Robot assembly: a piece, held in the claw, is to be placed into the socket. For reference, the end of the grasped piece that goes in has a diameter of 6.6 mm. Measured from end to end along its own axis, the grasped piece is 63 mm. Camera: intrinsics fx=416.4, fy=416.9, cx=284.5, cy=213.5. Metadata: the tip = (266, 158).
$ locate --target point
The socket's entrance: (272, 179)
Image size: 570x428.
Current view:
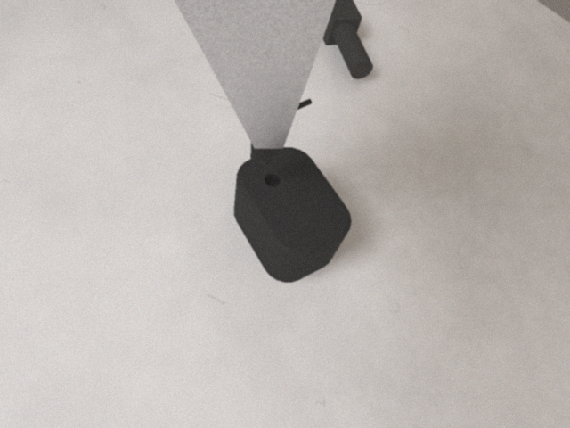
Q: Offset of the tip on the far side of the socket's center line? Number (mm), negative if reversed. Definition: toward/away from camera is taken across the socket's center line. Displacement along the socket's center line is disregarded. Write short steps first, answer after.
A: Tip at (266, 158), socket at (272, 179)
Gap along the axis ≈ 15.2 mm
Pushed straight in, it lands at (262, 179)
Its miss has a component of 1.5 px nearer to the camera
Scale that way ≈ 1.84 px/mm
Offset = 1.5 / 1.84 = 0.8 mm
=> -0.8

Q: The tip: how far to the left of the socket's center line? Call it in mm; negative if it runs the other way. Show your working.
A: Tip at (266, 158), socket at (272, 179)
Gap along the axis ≈ 15.2 mm
Pushed straight in, it lands at (262, 179)
Its miss has a component of 9.5 px to the left
Scale that way ≈ 2.24 px/mm
Offset = 9.5 / 2.24 = 4.2 mm
=> 4.2

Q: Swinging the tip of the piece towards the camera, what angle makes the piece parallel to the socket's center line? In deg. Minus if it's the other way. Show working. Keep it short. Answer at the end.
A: If it were straight, the piece would be seen about 38° from end-on
It's seen about 29° from end-on
Its tail end leans 38 - 29 = 9° nearer to the camera, so its tip points further from the camera
=> 9
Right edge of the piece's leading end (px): (274, 159)
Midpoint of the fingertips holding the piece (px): (269, 124)
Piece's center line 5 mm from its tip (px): (267, 152)
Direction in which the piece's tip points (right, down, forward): [-0.09, 0.37, 0.93]
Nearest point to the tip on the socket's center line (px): (276, 158)
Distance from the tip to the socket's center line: 4.3 mm
